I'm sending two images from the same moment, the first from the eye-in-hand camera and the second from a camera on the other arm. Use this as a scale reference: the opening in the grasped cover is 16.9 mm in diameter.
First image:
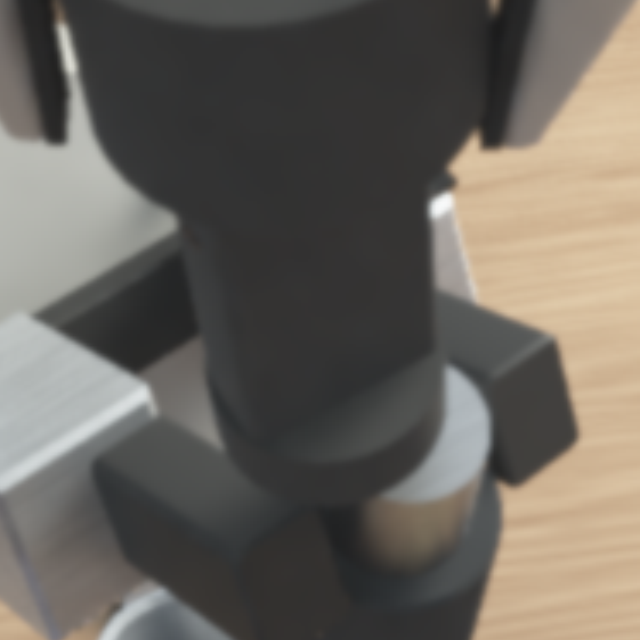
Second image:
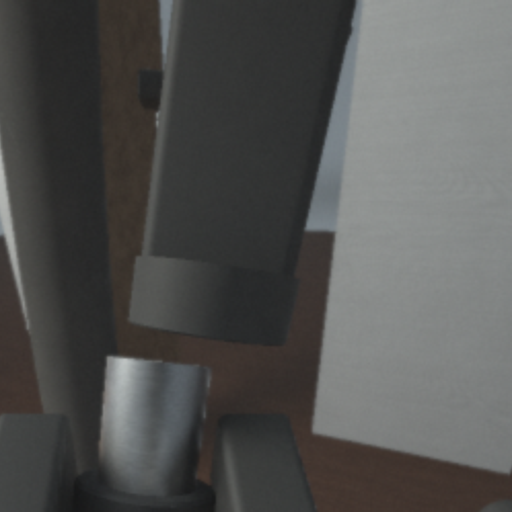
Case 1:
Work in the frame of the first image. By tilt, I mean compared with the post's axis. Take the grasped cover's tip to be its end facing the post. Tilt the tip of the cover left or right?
Left

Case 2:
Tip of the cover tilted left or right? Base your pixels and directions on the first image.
Right

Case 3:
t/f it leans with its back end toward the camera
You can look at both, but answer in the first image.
false

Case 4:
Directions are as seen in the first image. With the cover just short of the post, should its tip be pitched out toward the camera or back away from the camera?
Back away from the camera

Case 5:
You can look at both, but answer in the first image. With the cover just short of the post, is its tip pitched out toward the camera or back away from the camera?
Out toward the camera

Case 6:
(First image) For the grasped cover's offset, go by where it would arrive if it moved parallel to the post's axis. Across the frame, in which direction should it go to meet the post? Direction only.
right
